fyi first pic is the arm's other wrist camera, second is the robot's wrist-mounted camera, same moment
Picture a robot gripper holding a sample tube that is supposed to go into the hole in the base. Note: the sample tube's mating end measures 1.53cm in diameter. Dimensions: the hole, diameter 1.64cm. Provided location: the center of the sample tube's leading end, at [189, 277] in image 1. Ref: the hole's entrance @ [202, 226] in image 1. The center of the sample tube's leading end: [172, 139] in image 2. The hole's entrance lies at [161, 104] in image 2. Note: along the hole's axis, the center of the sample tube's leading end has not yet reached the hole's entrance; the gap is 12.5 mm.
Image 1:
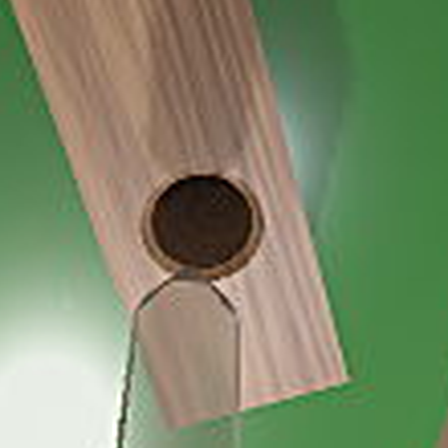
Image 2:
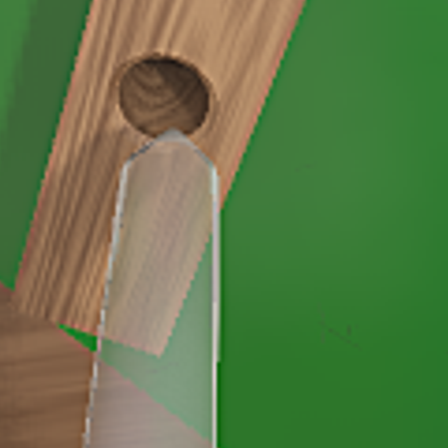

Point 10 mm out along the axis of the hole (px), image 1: [206, 254]
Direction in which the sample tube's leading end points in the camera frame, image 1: [0.00, -0.60, 0.80]
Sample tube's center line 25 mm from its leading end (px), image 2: [166, 225]
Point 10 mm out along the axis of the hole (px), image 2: [152, 133]
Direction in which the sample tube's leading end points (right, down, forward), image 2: [0.00, -0.60, 0.80]
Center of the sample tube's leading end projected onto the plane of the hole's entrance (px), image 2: [182, 101]
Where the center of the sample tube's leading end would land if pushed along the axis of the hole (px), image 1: [185, 242]

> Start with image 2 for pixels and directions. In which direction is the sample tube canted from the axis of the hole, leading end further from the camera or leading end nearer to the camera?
Further

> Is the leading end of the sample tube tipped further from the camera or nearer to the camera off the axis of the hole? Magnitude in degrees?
2 degrees further

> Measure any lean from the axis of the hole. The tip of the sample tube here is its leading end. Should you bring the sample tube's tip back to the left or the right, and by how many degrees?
The right, 6°

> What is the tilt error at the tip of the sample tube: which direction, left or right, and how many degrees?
Left, 6°

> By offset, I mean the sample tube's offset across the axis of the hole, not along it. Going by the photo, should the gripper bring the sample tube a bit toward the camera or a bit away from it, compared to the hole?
A bit away from the camera, 2 mm.

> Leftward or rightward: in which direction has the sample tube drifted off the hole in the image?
Rightward

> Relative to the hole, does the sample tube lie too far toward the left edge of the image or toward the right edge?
It lies too far toward the right edge.
